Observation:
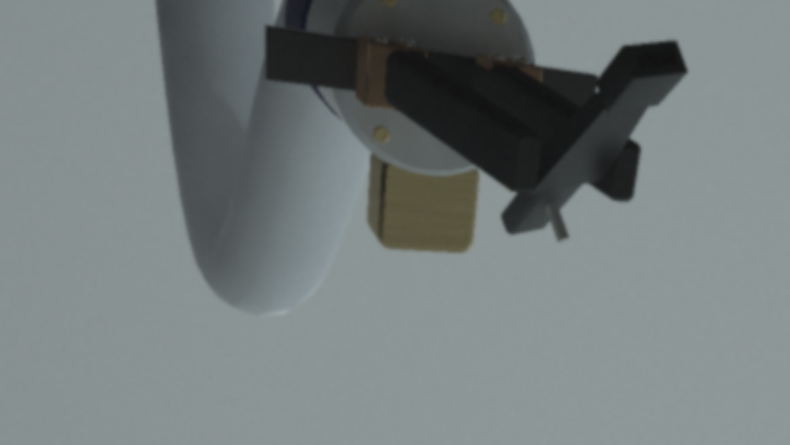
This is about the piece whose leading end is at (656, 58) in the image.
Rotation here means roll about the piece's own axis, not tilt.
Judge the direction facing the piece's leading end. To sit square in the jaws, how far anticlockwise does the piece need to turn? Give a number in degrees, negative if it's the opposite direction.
-15
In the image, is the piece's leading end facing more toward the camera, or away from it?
toward
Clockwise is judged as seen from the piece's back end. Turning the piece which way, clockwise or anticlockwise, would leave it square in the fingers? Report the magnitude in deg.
anticlockwise, 15 degrees
